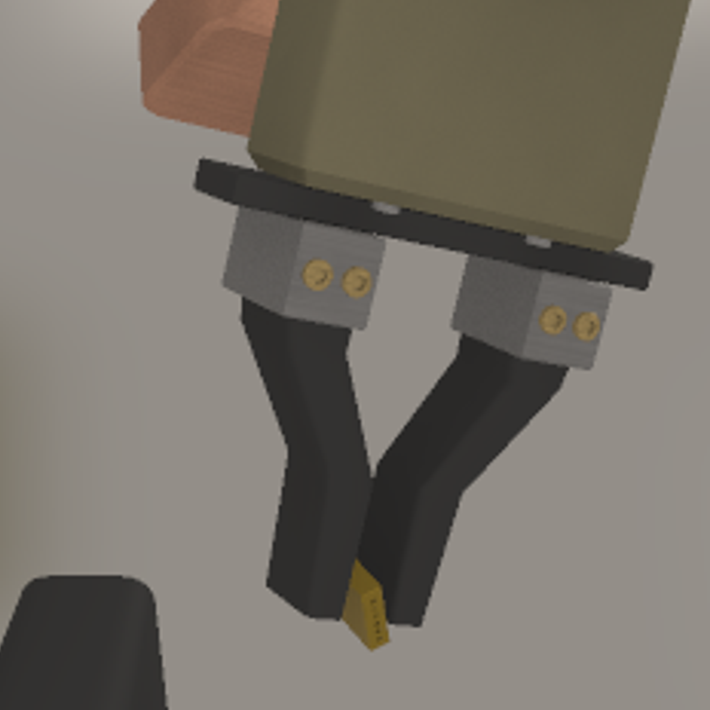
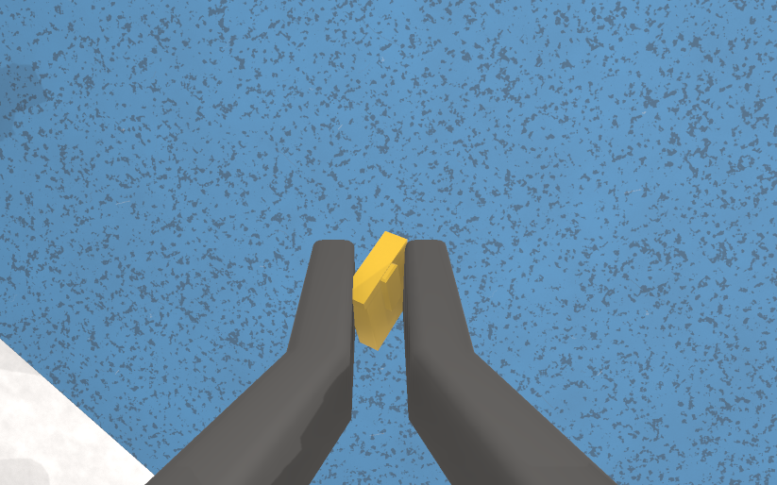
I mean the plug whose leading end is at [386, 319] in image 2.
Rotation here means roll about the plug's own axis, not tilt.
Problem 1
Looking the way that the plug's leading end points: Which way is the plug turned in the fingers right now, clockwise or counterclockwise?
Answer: clockwise
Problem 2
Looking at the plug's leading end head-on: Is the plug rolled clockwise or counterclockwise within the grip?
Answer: counterclockwise
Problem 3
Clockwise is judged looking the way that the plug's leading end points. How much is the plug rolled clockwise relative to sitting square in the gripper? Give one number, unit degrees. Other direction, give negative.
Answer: 31
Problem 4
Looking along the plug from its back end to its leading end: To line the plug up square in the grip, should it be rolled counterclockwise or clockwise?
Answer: counterclockwise
